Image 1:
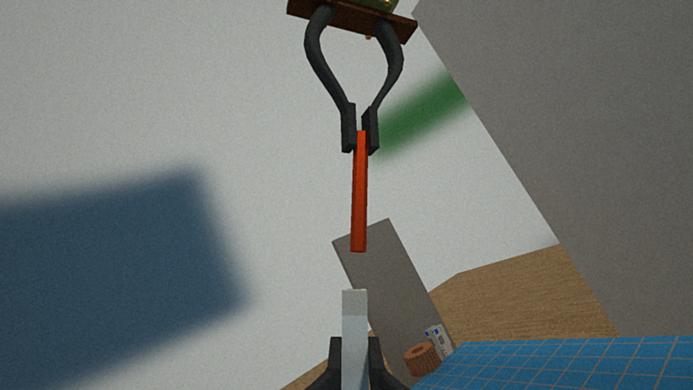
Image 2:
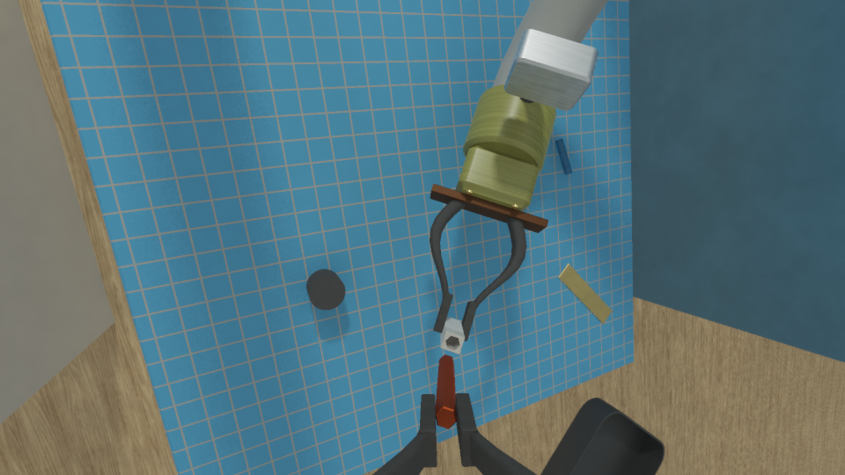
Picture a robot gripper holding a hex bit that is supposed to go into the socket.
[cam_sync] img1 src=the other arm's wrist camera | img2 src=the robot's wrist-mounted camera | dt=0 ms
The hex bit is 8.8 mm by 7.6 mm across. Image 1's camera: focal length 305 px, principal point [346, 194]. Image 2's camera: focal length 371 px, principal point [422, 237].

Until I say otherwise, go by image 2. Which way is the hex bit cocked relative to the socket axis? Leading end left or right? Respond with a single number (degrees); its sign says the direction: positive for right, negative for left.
1.3
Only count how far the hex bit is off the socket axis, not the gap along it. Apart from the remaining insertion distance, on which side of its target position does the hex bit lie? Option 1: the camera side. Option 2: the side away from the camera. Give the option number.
2
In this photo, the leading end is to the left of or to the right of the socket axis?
Left
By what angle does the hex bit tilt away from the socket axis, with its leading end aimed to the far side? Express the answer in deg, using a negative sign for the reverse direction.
2.0
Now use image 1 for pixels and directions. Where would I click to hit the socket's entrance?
[354, 289]
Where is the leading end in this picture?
[358, 252]
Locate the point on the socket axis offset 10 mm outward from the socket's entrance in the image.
[354, 268]
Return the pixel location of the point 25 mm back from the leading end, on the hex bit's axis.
[359, 206]
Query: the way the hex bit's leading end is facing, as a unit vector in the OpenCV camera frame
[-0.03, 0.97, -0.24]
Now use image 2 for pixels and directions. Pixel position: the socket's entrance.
[452, 343]
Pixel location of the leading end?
[446, 361]
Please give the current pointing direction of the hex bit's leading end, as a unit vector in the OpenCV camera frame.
[0.07, 0.03, 1.00]
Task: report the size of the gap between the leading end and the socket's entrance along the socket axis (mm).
18.6
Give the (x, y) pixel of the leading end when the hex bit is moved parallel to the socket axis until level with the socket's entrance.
[445, 351]
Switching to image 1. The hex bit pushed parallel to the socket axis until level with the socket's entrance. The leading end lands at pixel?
[358, 288]
